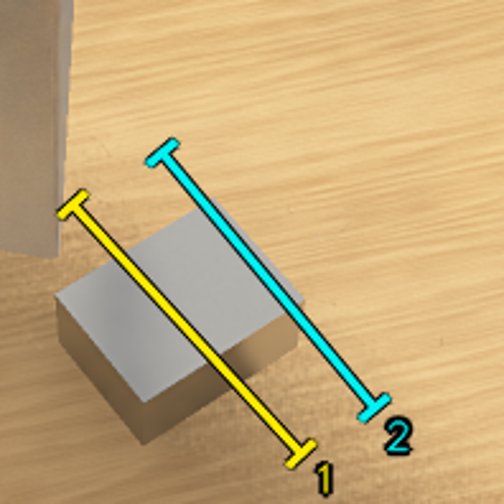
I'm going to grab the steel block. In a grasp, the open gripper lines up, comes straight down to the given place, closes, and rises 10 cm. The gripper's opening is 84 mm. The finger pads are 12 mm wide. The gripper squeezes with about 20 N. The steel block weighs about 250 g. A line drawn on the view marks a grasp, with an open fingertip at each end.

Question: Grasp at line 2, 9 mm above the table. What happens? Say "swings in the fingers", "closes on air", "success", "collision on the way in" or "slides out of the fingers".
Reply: success
